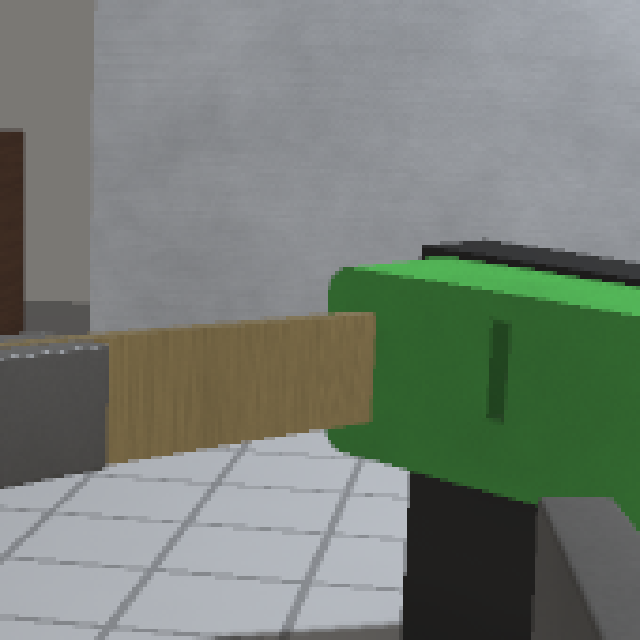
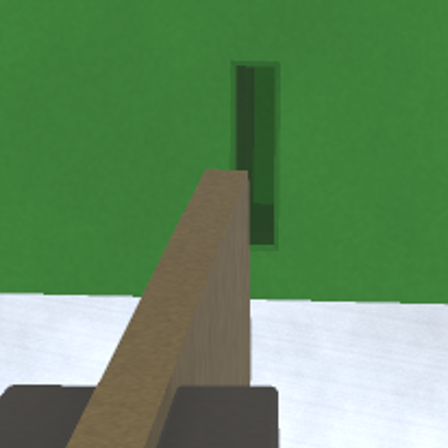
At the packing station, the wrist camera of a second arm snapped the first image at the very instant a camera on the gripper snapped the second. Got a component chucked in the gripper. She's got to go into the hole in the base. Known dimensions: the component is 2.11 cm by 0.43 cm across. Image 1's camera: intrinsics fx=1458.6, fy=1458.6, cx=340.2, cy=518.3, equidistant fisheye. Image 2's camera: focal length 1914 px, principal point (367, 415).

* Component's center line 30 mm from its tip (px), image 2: (202, 353)
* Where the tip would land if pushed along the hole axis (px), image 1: (497, 342)
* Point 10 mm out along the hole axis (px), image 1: (469, 377)
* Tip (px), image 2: (228, 274)

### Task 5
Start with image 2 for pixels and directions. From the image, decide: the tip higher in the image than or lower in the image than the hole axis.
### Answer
Lower

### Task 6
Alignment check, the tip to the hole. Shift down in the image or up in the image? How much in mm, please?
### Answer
Up, 6.6 mm
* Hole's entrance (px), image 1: (496, 371)
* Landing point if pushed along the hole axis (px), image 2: (256, 211)
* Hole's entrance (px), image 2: (254, 157)

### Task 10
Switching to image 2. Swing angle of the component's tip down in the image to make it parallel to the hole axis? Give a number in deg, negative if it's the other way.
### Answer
2.8

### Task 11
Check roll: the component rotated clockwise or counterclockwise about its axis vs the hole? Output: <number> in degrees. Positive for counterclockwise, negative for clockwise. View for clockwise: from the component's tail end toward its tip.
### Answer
1.2

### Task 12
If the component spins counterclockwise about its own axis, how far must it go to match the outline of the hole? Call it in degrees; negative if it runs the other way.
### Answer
-1.2
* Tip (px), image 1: (365, 366)
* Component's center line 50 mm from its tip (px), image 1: (172, 390)
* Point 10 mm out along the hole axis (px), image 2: (249, 167)

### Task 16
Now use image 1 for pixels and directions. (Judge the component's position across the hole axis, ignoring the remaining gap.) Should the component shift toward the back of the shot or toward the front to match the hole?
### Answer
Toward the back
